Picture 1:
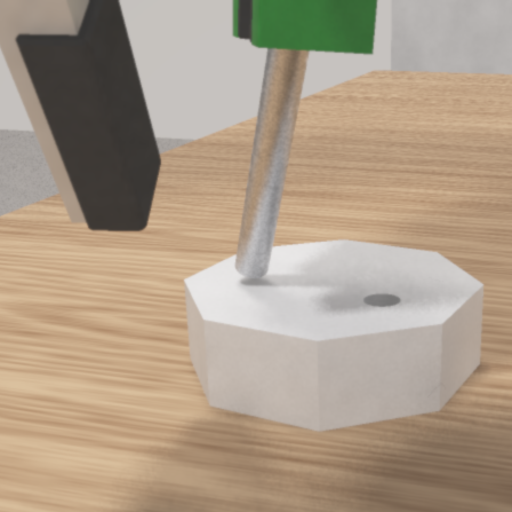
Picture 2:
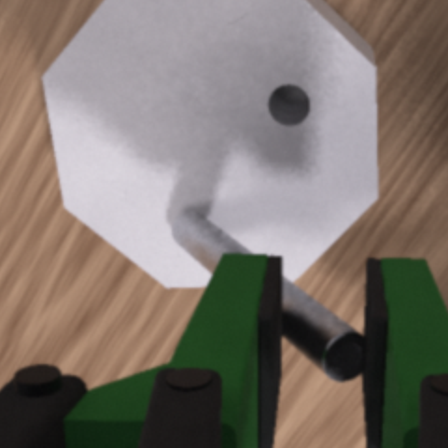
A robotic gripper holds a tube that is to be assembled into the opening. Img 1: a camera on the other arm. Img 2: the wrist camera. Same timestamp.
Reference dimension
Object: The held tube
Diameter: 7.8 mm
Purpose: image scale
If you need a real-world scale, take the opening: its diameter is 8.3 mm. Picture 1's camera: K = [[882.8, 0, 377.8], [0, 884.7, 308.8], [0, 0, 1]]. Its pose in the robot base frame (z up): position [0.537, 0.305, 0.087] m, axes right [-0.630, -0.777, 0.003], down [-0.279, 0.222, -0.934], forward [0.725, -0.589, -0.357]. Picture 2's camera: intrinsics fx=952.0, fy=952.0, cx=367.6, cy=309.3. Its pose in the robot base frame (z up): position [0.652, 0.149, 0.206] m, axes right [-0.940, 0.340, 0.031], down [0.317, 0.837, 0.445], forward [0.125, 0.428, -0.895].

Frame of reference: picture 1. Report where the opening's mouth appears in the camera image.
(382, 300)
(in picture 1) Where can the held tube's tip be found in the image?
(251, 266)
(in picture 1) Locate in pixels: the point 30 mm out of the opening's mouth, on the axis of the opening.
(382, 164)
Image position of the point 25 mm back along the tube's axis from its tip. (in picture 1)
(266, 179)
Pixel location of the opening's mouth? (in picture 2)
(289, 105)
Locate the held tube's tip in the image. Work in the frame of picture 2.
(190, 229)
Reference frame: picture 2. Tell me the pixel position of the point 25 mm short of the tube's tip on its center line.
(232, 264)
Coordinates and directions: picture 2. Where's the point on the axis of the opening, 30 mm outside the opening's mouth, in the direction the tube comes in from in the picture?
(281, 150)
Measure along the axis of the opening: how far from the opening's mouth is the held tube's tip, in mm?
3.8 mm
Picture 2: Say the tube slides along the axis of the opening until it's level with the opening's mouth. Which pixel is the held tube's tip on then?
(192, 223)
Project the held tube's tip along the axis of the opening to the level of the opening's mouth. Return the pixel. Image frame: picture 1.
(252, 282)
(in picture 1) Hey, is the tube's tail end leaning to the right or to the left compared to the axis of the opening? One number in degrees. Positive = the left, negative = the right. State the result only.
-11.0
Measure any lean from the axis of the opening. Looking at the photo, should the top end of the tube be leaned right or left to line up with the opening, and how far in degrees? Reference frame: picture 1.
Left, 11.0°
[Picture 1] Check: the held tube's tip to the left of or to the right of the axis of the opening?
left
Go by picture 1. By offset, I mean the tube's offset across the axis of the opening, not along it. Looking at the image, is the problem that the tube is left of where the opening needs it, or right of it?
It's left of it.
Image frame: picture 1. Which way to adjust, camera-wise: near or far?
Near.
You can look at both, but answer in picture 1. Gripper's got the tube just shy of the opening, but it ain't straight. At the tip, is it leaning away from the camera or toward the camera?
Away
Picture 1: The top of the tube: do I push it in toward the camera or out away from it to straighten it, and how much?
Out away from the camera, 24.1 degrees
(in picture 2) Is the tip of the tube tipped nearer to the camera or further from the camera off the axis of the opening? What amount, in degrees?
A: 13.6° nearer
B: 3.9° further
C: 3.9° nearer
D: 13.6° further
D
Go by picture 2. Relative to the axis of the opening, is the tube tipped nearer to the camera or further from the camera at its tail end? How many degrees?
13.6° nearer
